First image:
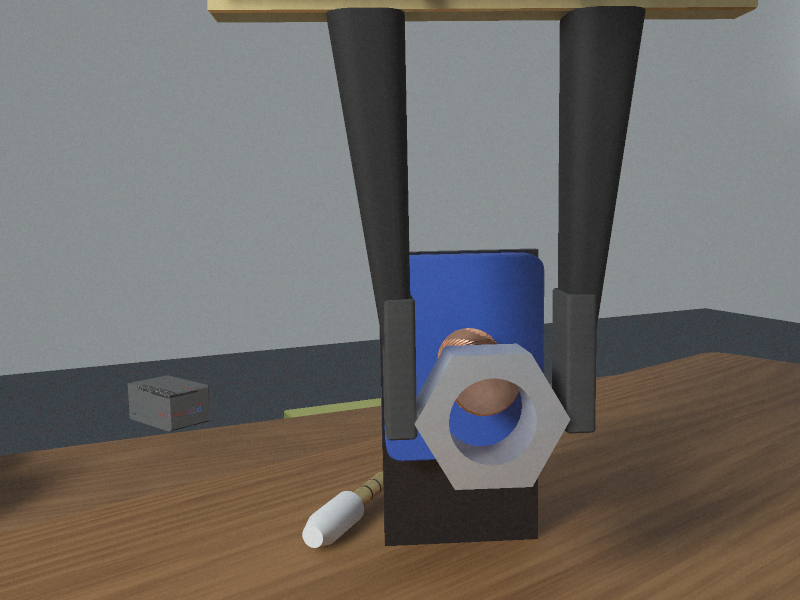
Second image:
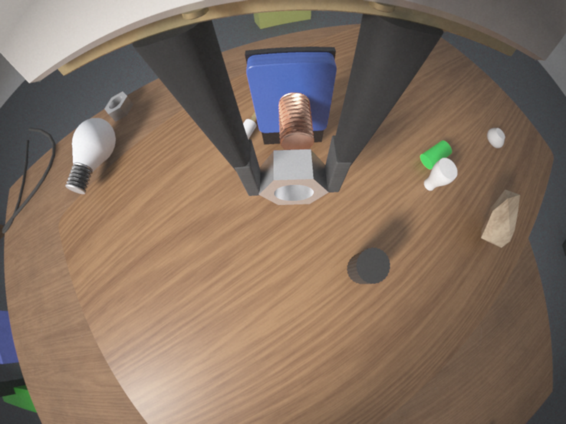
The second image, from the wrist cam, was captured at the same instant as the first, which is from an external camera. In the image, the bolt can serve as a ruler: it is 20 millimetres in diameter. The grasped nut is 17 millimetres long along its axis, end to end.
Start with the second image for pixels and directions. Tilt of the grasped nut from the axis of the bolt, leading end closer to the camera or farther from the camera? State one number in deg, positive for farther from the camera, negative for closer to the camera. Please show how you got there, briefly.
If it were straight, the grasped nut would be seen about 62° from end-on
It's seen about 59° from end-on
Its tail end leans 62 - 59 = 3° closer to the camera, so its leading end points farther from the camera
Answer: +3
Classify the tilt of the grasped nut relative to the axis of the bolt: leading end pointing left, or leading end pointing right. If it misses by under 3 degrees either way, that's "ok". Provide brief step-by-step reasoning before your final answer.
Leading end at (292,165)
10 mm back along its center line: (293,181)
If it were straight, that would be at (293,181)
The difference has a component of 0.2 px left
At about 1.86 px/mm, that's 0.2 / 1.86 = 0.1 mm
Its tail end leans asin(0.1 / 10) = 1° that way, so its leading end points right
Answer: ok
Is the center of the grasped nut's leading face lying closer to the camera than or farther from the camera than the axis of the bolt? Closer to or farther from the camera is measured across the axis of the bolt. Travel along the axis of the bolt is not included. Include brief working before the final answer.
The second image: leading end at (292,165), bolt at (297,143)
The first image: leading end at (481,406), bolt at (485,382)
Let g be the gap along the axis, d the offset away from the second image's camera, and s the offset to the right in the second image
s ≈ -3.3 mm
In the second image it looks 12.0 mm out along the axis: 0.83 g + 0.55 d + 0.01 s = 12.0
In the first image it looks 4.3 mm out along the axis: 0.28 g + 0.8 d + 0.54 s = 4.3
Solving: g = 12.3 mm, d = 3.3 mm
Answer: farther
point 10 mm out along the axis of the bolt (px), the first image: (492,390)
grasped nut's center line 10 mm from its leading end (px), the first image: (488,415)
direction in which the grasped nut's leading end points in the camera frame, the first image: [-0.05, -0.09, 0.99]
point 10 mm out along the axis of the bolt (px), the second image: (298,158)
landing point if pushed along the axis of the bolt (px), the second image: (291,147)
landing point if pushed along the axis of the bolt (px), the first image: (474,394)
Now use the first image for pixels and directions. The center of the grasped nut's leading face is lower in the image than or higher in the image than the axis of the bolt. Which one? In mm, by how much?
3.5 mm lower
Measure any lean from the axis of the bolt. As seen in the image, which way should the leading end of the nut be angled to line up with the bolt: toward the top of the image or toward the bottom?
top
